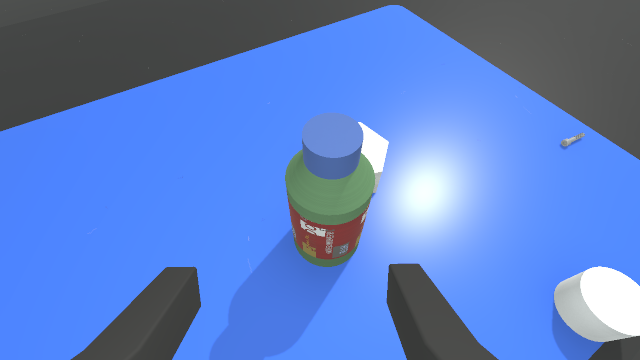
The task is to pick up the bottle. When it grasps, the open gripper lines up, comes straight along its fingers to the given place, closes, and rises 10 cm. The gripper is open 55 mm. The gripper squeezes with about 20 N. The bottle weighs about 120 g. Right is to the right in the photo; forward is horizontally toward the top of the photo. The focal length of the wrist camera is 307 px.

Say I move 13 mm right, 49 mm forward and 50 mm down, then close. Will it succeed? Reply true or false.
false

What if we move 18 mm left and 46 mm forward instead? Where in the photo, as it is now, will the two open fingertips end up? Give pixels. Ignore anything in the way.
[179, 162] and [326, 161]

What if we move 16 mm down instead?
[213, 301] and [378, 298]

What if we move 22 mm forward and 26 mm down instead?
[231, 249] and [368, 247]

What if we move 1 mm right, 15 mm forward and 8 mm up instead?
[205, 227] and [390, 225]
